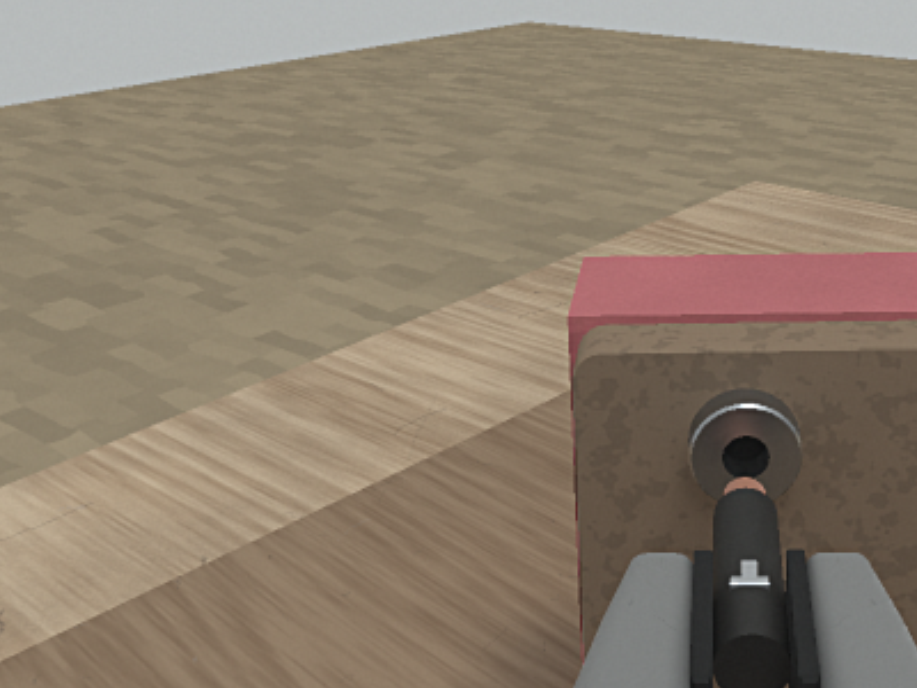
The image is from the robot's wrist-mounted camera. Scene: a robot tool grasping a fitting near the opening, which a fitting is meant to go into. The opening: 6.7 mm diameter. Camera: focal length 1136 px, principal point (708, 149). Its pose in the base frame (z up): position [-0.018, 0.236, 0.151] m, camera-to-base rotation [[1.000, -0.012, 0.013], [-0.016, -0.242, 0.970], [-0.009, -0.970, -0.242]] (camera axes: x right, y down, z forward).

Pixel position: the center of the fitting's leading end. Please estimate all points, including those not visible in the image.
(744, 495)
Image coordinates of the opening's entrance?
(746, 457)
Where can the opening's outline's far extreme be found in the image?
(747, 478)
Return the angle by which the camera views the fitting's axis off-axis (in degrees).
31°
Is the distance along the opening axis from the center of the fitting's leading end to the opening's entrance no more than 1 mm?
No
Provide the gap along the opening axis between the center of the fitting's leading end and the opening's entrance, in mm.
5.9 mm
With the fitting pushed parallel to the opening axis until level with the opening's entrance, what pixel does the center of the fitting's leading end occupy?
(742, 473)
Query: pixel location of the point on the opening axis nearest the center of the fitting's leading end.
(748, 479)
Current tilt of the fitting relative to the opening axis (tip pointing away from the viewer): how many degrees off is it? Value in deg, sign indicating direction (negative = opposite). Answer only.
0
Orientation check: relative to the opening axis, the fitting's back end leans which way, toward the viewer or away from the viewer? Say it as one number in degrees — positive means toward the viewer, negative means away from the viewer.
0
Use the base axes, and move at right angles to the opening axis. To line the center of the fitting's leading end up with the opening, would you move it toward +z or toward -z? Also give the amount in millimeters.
+z, 2.4 mm
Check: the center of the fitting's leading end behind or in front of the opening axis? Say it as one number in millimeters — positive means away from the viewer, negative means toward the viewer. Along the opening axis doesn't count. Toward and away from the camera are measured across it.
+2.3
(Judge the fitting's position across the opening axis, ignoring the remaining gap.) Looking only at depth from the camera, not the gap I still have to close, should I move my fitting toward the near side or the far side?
Toward the near side.
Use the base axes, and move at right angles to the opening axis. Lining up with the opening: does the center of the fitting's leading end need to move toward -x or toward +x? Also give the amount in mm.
+x, 0.5 mm
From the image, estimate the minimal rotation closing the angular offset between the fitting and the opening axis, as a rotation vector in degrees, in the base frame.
[0, 0, 1]
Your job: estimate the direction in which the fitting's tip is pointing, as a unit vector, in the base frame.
[0.02, 1.00, 0.00]
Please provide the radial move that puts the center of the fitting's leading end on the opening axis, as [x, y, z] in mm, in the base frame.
[0.5, 0.0, 2.4]
